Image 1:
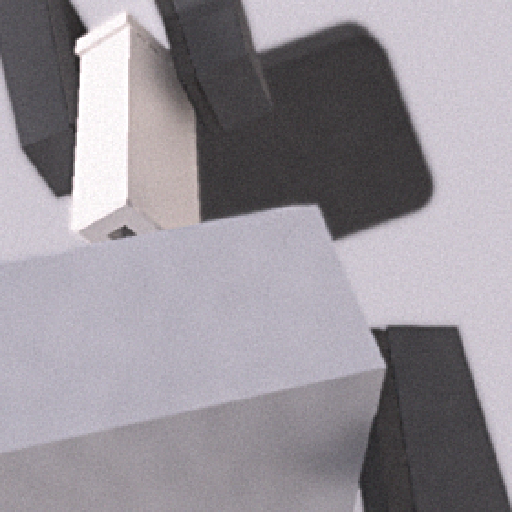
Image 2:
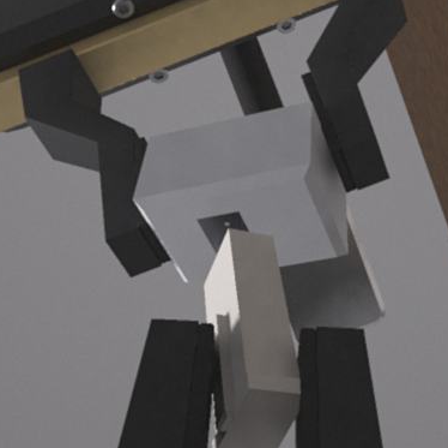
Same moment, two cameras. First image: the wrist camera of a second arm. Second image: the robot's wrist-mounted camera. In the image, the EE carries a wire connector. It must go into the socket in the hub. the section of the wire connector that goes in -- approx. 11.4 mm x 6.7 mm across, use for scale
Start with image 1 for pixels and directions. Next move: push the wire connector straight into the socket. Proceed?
Not yet. Tilt the wire connector's back end 12° to the left and 4° nearer to the camera, pivoting on its tip. Roll it 39° anticlockwise, as seen from its back end. Shift the wire connector 0.0037 m to the left and 0.0071 m nearer to the camera. Then guide it straight in.

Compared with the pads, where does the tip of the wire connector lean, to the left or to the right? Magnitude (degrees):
9° left

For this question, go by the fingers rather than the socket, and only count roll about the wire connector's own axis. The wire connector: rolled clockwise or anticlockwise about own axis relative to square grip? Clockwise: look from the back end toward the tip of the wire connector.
clockwise
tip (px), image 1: (137, 247)
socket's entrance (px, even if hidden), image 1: (108, 305)
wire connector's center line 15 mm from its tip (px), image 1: (137, 131)
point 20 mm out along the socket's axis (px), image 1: (69, 130)
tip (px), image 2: (237, 259)
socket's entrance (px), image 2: (230, 239)
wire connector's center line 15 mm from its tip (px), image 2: (249, 345)
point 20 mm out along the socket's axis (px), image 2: (216, 351)
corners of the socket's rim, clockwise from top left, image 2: (196, 219), (238, 211), (263, 258), (223, 265)
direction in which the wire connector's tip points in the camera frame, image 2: [-0.13, -0.51, 0.85]
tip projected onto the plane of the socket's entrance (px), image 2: (243, 207)
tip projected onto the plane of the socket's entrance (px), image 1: (161, 340)

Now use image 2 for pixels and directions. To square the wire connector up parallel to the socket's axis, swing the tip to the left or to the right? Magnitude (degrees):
10° right

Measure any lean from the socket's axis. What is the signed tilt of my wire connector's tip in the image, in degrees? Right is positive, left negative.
-10°
